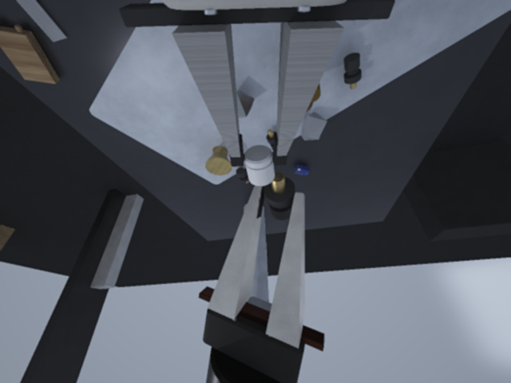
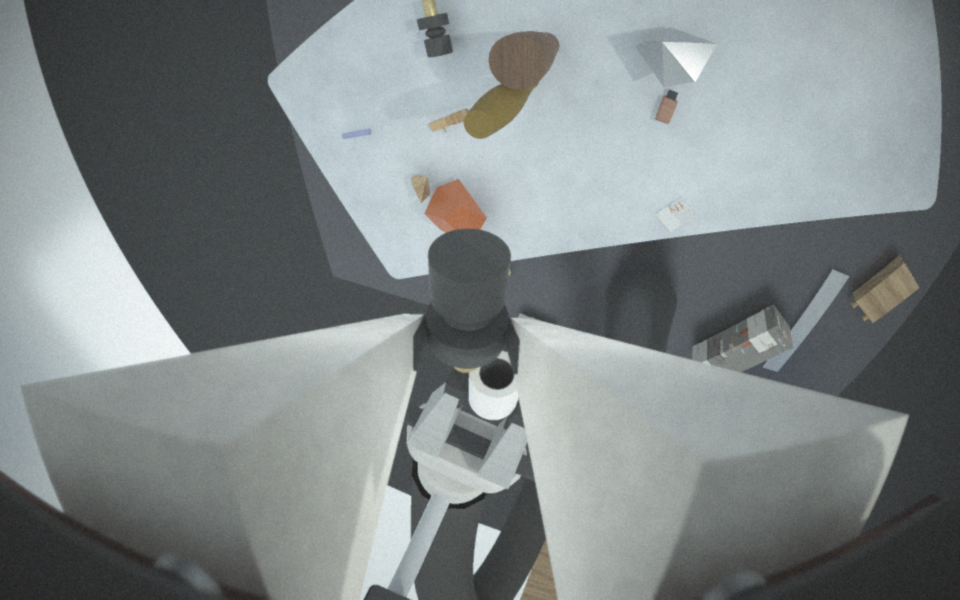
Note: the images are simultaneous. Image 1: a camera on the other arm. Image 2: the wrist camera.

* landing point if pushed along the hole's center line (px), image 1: [277, 175]
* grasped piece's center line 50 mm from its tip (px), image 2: [469, 261]
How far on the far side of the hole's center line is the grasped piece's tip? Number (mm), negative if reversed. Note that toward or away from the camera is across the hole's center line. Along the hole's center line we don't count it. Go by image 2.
3.1
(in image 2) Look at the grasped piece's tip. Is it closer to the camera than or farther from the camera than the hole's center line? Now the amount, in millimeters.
farther, 3.1 mm
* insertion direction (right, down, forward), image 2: [-0.03, 0.59, 0.81]
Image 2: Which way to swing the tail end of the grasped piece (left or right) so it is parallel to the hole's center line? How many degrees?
0°
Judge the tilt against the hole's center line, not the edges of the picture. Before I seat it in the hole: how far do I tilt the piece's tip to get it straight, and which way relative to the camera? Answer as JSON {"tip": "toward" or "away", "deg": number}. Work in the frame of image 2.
{"tip": "away", "deg": 6}
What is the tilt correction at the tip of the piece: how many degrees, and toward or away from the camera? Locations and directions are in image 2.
6° away from the camera
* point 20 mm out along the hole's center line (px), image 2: [501, 347]
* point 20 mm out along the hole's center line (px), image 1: [264, 192]
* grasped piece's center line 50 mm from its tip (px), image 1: [281, 208]
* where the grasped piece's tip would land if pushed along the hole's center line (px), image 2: [465, 363]
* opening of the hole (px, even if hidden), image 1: [261, 176]
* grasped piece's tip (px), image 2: [465, 361]
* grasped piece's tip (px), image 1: [277, 177]
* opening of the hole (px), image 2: [496, 373]
